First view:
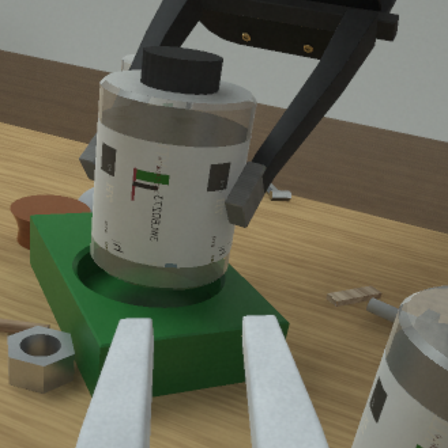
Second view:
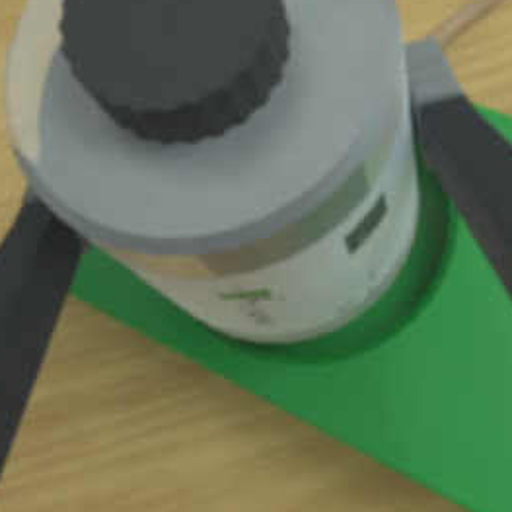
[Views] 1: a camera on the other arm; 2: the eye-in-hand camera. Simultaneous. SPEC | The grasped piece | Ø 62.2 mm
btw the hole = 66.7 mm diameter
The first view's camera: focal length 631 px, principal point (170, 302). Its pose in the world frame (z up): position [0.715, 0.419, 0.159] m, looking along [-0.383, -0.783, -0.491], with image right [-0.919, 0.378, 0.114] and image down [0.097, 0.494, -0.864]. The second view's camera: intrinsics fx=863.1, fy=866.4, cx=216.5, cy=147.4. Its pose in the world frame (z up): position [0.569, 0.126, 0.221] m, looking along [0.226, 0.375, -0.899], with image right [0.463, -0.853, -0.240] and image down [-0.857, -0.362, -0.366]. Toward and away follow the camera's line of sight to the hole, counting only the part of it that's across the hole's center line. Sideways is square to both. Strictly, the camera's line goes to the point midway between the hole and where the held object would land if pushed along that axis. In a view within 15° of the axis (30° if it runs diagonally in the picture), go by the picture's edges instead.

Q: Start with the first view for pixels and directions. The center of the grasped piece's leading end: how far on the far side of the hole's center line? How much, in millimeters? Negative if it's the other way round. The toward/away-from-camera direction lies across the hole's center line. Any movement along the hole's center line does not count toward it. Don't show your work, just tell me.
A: -2.4
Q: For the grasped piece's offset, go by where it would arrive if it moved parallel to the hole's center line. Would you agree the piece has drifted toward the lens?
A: Yes
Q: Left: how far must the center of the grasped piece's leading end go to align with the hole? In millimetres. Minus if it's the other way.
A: 3.9
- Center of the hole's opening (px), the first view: (149, 268)
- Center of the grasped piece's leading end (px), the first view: (159, 258)
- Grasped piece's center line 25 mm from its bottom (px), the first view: (165, 207)
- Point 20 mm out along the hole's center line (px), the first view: (153, 229)
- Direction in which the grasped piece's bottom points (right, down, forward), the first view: [-0.11, 0.86, 0.49]
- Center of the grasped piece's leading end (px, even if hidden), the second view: (278, 205)
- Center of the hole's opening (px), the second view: (302, 211)
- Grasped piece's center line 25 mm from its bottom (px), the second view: (256, 167)
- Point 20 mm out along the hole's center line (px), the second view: (288, 183)
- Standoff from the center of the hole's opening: 6.8 mm
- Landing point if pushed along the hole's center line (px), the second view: (283, 214)
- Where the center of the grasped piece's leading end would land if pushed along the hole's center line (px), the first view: (157, 272)
